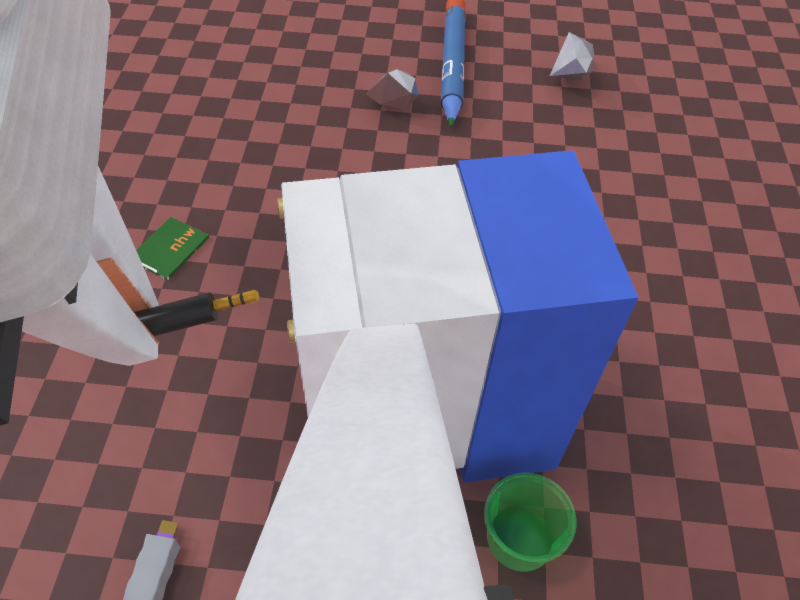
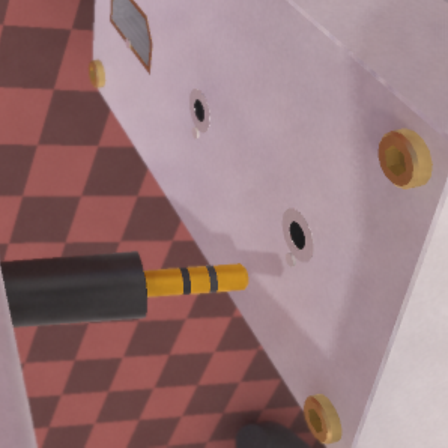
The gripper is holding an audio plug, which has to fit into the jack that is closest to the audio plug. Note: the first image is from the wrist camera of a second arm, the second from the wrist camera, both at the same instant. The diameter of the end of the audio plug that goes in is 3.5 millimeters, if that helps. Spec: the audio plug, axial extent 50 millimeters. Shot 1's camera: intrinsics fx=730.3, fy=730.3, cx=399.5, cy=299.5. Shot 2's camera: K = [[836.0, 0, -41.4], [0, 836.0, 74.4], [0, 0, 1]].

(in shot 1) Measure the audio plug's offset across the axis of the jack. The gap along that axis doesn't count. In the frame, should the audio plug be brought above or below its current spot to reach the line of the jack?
Below

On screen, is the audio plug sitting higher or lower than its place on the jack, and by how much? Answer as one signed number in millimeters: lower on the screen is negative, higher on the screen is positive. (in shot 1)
+3 mm

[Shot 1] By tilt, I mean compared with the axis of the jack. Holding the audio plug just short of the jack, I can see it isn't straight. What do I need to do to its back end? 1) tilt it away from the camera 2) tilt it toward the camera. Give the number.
2

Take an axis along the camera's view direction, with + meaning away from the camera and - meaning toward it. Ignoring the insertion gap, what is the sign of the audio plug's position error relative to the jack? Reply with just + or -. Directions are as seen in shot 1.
-

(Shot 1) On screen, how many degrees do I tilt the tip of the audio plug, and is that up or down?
8°, down

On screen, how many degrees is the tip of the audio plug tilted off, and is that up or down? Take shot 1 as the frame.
8°, up

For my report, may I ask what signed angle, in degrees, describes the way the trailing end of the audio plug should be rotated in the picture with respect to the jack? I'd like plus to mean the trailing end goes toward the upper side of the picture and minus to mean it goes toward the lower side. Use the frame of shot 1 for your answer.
+8°
